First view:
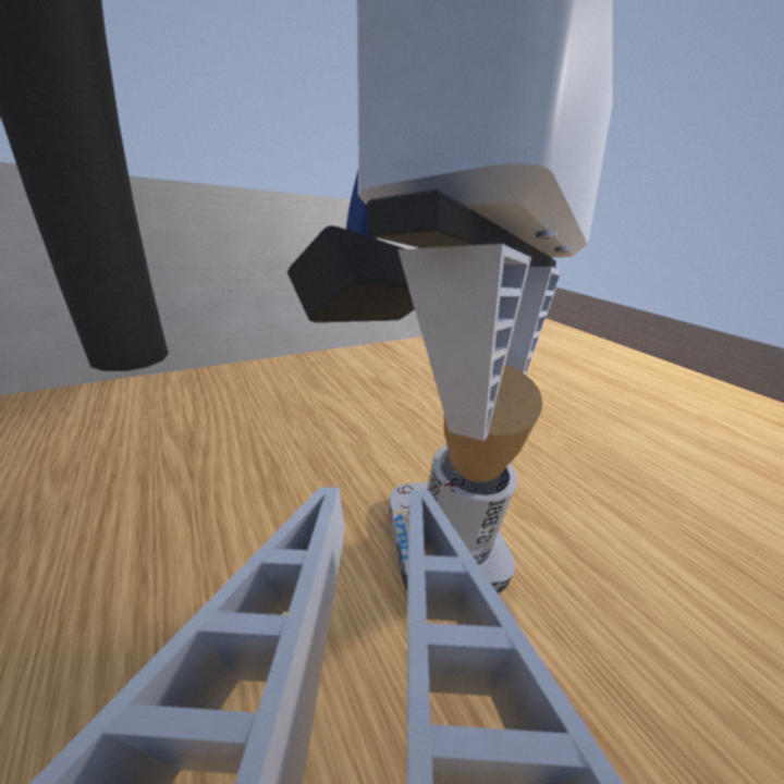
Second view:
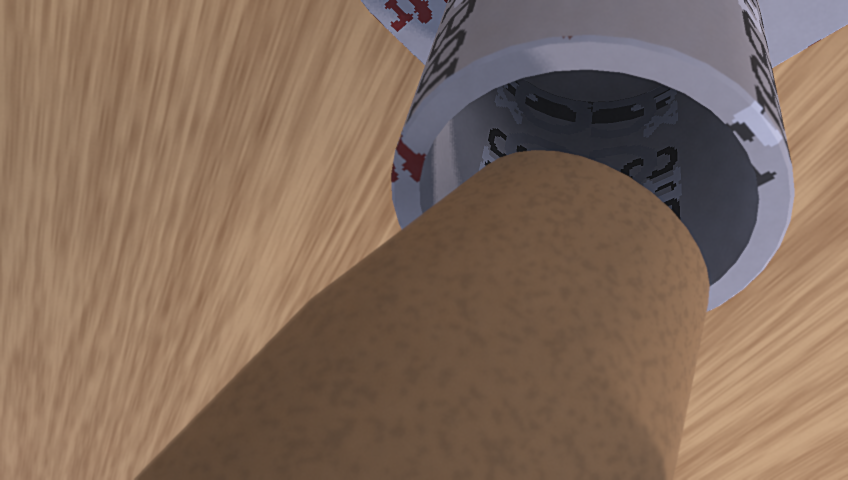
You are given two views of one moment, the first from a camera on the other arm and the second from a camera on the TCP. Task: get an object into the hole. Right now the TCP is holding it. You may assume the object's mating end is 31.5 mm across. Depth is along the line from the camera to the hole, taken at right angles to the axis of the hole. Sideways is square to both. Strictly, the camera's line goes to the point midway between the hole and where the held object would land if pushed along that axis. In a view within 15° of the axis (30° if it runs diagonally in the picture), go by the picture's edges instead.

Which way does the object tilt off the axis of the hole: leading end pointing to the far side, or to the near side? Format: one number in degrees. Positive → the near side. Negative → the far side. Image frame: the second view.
2
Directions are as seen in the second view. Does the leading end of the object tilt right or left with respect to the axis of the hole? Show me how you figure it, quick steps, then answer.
Leading end at (577, 258)
20 mm back along its center line: (469, 426)
If it were straight, that would be at (561, 448)
The difference has a component of 94.7 px left
At about 13.33 px/mm, that's 94.7 / 13.33 = 7.1 mm
Its tail end leans asin(7.1 / 20) = 21° that way, so its leading end points right
Final answer: Right
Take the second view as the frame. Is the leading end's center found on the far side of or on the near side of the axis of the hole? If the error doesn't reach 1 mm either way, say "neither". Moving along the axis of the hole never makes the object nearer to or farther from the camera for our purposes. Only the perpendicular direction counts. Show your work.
The second view: leading end at (577, 258), hole at (581, 212)
The first view: leading end at (476, 456), hole at (474, 467)
Let g be the gap along the axis, d the offset away from the second view's camera, and s the offset to the right in the second view
s ≈ 0.0 mm
In the second view it looks 4.2 mm out along the axis: 0.67 g + 0.75 d = 4.2
In the first view it looks -0.1 mm across the axis (right is positive): 0.99 d + 0.15 s = -0.1
Solving: g = 6.4 mm, d = -0.1 mm
Final answer: neither
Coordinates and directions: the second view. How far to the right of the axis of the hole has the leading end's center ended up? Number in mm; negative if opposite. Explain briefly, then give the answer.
Leading end at (577, 258), hole at (581, 212)
Gap along the axis ≈ 6.4 mm
Pushed straight in, it lands at (581, 211)
Its miss has a component of 0.2 px left
Scale that way ≈ 10.51 px/mm
Offset = 0.2 / 10.51 = 0.0 mm
Final answer: 0.0
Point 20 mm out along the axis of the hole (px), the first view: (484, 432)
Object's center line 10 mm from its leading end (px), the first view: (479, 444)
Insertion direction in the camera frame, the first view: [-0.09, 0.87, 0.49]
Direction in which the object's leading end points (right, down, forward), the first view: [0.07, 0.67, 0.74]
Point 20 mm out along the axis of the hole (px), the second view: (567, 379)
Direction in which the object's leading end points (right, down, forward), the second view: [0.52, -0.64, 0.57]
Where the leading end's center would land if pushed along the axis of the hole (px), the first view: (473, 467)
